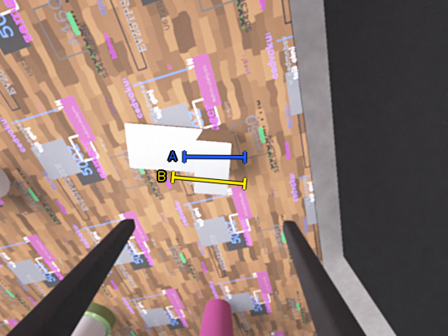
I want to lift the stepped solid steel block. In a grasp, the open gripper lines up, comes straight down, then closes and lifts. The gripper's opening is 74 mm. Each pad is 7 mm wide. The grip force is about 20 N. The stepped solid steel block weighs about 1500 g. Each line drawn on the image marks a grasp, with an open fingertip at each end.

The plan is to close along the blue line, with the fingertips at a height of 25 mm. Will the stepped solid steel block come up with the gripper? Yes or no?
Yes
